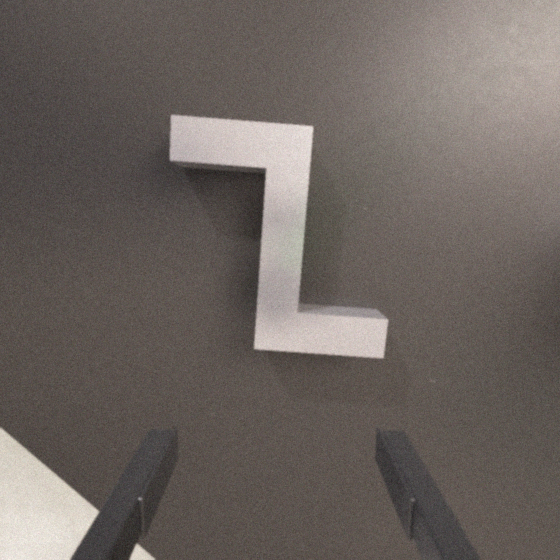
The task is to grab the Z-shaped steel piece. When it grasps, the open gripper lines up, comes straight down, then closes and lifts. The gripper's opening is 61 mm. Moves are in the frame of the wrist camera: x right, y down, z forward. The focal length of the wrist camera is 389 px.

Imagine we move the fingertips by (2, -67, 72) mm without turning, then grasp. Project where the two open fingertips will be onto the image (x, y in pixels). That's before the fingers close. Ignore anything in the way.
(221, 246) and (344, 247)

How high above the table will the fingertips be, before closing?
24 mm

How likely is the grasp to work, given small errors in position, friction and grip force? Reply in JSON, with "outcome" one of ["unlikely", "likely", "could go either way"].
{"outcome": "could go either way"}

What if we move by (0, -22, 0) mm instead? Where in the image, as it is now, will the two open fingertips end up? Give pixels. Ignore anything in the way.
(178, 371) and (375, 372)

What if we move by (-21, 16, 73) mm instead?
(173, 412) and (296, 413)

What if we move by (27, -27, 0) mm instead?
(267, 356) and (464, 357)

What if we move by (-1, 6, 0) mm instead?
(175, 462) and (372, 463)

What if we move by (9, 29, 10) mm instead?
(213, 516) and (394, 516)

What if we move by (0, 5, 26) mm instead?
(196, 425) and (358, 425)

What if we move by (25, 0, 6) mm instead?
(260, 434) and (448, 435)
